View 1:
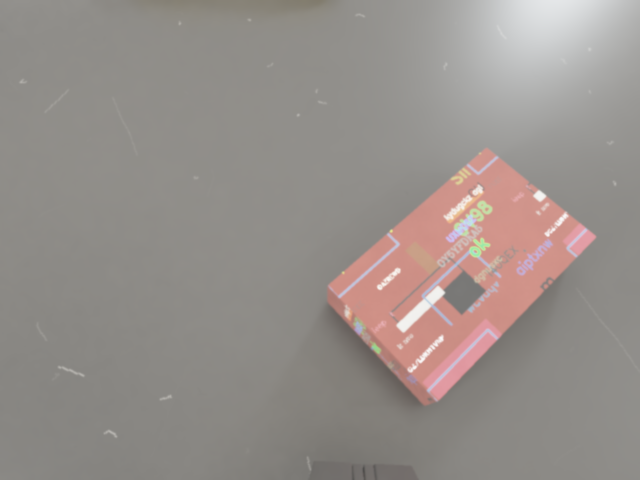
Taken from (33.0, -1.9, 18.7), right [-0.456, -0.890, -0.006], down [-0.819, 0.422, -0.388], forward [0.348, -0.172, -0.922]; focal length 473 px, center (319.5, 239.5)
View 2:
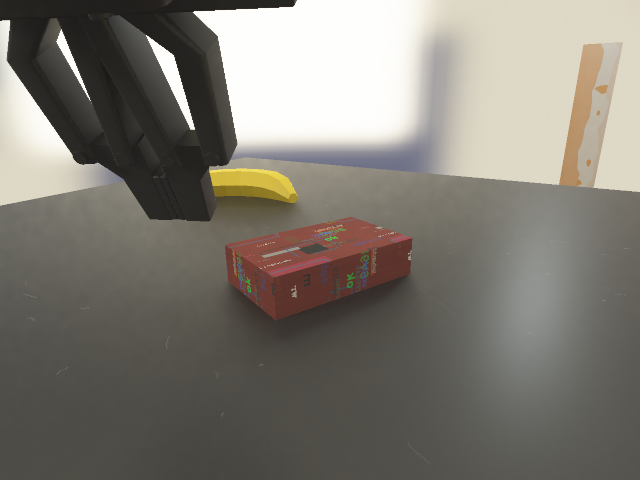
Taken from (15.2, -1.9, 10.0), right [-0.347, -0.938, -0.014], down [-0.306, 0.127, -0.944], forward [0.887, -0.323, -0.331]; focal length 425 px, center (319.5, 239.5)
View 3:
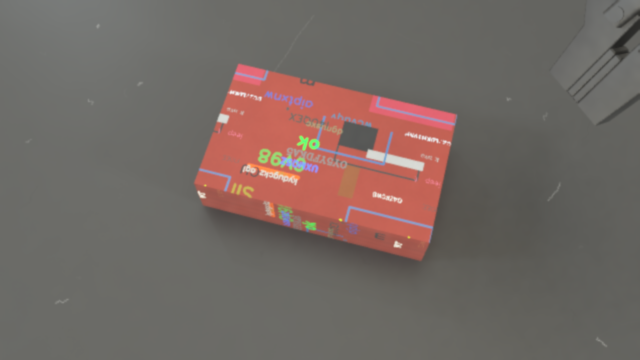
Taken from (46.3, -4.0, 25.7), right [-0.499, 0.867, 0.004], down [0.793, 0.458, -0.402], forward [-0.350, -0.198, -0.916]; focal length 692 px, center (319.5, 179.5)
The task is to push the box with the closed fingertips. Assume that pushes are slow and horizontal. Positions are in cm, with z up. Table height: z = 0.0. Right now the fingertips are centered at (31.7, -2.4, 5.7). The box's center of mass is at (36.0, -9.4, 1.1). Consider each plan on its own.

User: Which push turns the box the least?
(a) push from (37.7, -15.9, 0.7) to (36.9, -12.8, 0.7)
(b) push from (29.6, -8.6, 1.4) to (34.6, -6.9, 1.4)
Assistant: (a)

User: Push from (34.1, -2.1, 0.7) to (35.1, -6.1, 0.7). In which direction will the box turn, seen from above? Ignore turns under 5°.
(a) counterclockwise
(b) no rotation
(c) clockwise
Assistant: b
